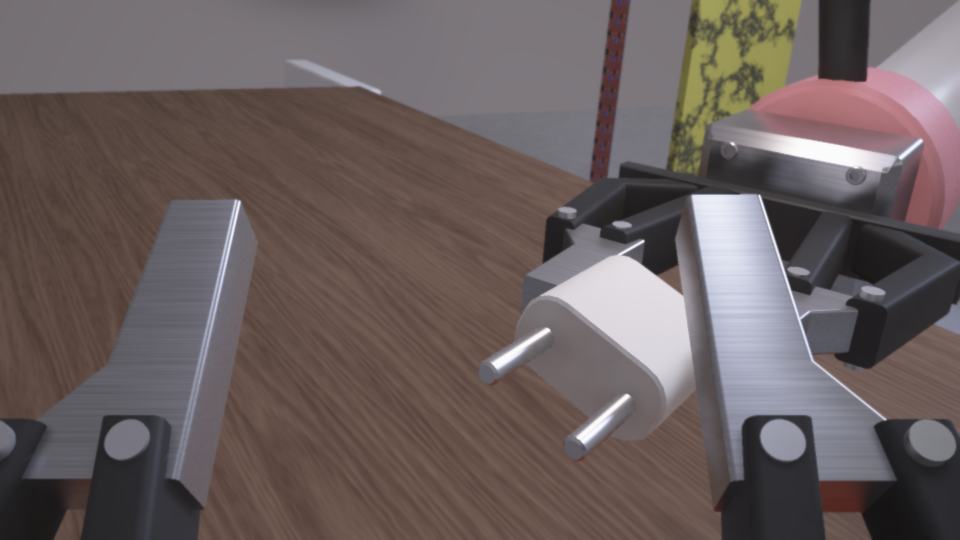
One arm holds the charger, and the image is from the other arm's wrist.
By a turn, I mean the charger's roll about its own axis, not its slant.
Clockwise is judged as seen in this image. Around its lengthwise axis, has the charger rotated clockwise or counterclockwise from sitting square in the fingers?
Clockwise
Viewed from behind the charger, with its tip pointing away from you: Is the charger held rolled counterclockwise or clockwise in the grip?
Counterclockwise
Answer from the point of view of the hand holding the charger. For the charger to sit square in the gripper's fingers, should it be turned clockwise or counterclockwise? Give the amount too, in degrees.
22° clockwise
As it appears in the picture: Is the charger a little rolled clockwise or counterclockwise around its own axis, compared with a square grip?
Clockwise
